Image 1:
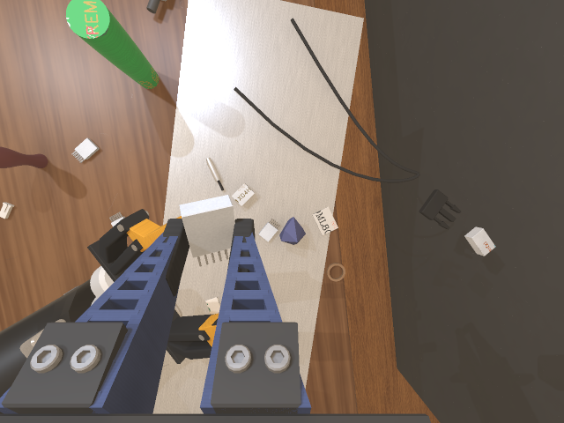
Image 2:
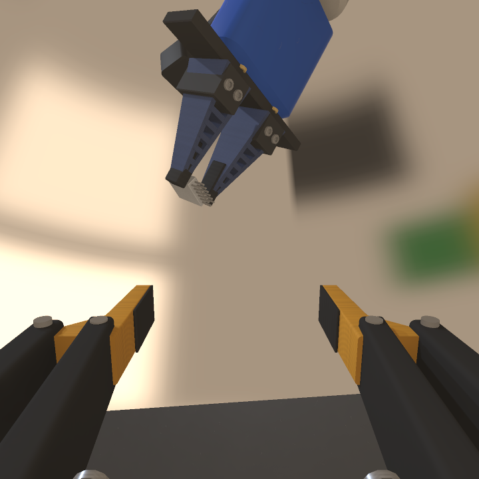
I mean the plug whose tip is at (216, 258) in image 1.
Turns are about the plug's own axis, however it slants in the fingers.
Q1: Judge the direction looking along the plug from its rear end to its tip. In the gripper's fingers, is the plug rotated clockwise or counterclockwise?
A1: Counterclockwise
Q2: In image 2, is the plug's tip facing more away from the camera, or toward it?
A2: Toward
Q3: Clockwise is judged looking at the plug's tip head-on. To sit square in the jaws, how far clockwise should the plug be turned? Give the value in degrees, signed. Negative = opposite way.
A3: -19.8
